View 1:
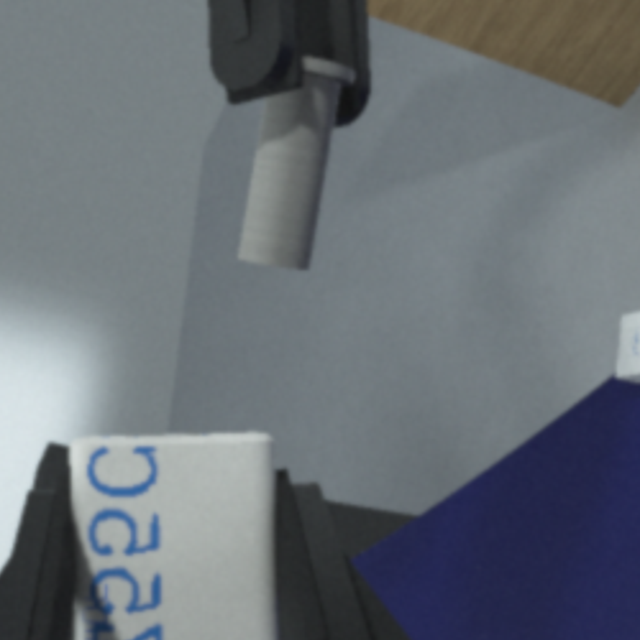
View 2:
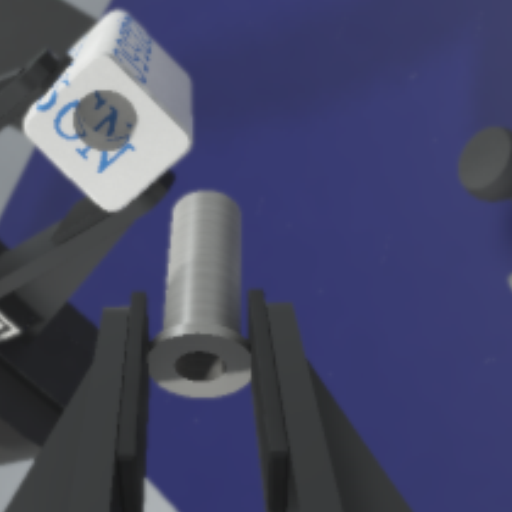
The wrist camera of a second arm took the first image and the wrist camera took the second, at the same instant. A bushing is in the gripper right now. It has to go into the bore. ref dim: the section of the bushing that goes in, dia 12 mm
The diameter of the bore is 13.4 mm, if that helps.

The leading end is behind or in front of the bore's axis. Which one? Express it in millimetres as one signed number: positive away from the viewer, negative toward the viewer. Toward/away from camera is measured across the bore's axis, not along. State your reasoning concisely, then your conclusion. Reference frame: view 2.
View 2: leading end at (207, 216), bore at (105, 121)
View 1: leading end at (273, 263), bore at (155, 436)
Let g be the gap along the axis, d the offset away from view 2's camera, and s the offset to the right in view 2
s ≈ 20.9 mm
In view 2 it looks 11.5 mm out along the axis: 0.33 g + 0.93 d - 0.17 s = 11.5
In view 1 it looks 27.8 mm out along the axis: 1.0 g - 0.01 d + 0.01 s = 27.8
Solving: g = 27.7 mm, d = 6.4 mm
So: 6.4

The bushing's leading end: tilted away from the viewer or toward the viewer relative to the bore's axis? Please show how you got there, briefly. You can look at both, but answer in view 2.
Leading end at (207, 216)
30 mm back along its center line: (201, 348)
If it were straight, that would be at (212, 302)
The difference has a component of 53.0 px away from the viewer
At about 5.63 px/mm, that's 53.0 / 5.63 = 9.4 mm
Its back end leans asin(9.4 / 30) = 18° that way, so its leading end points toward the viewer
So: Toward

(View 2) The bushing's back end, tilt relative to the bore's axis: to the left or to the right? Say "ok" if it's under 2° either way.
ok

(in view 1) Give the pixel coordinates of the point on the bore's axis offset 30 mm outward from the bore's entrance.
(151, 242)

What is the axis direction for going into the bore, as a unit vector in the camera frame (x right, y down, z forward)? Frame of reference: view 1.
[0.03, 0.96, -0.28]

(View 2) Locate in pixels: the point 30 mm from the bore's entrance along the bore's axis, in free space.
(89, 176)

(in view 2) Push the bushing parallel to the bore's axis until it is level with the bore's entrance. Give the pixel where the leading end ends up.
(204, 159)

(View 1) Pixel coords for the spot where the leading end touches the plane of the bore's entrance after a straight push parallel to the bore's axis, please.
(281, 431)
